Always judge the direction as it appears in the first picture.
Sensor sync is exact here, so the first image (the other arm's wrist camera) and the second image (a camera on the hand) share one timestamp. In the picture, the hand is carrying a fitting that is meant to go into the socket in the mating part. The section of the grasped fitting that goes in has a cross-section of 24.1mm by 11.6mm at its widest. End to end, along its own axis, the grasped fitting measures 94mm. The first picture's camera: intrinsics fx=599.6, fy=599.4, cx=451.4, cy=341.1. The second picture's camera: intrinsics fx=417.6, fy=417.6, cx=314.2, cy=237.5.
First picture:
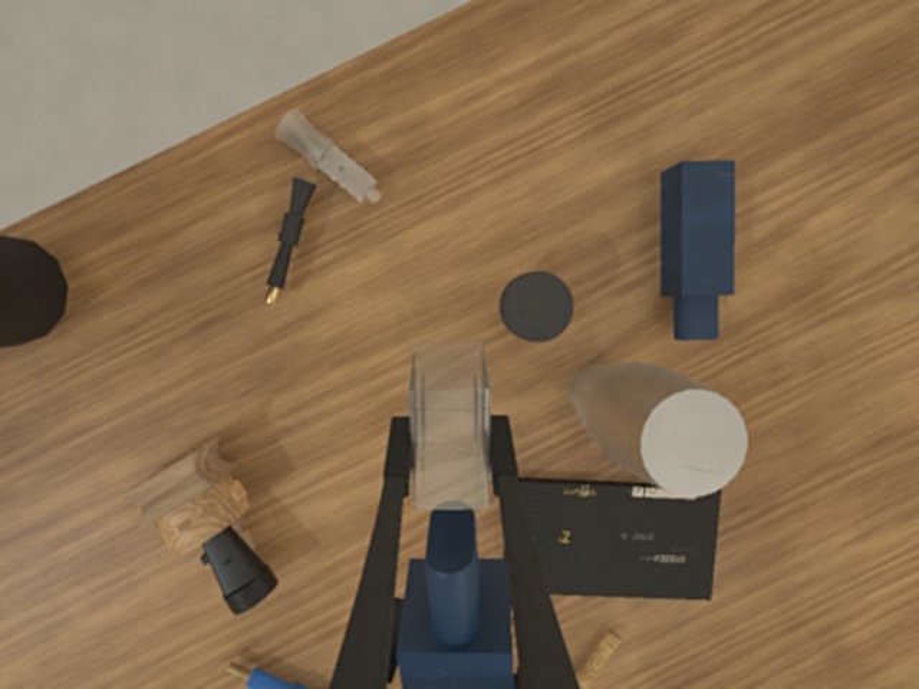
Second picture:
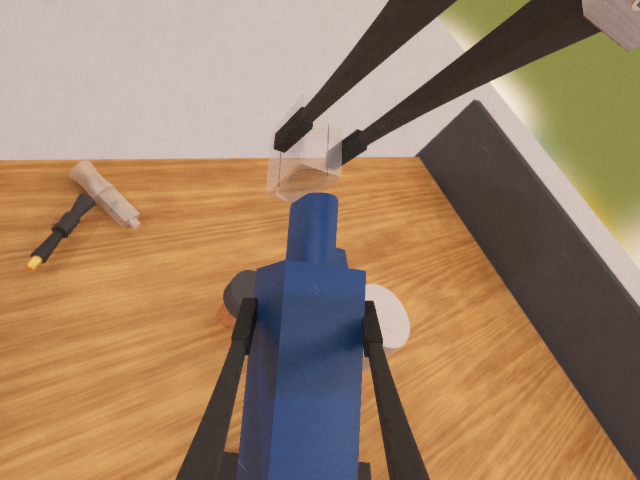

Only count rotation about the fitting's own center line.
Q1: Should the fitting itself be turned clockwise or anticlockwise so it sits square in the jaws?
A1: clockwise
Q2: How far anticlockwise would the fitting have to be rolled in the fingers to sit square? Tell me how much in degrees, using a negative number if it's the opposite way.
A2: -25
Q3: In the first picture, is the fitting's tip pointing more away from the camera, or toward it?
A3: toward
